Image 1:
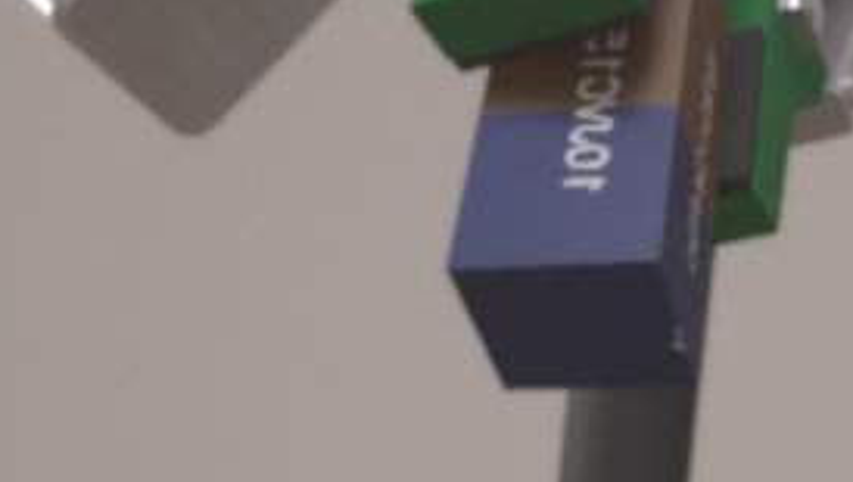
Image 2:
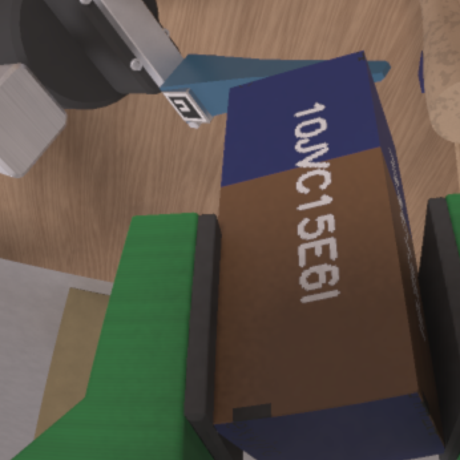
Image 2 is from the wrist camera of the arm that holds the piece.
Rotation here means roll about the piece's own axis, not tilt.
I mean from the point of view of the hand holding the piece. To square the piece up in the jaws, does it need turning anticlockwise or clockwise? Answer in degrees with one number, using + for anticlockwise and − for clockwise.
-15

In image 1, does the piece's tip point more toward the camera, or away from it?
Toward

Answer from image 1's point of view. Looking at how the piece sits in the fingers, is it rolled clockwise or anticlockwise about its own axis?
Clockwise

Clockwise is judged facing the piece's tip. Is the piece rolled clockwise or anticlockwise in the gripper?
Clockwise
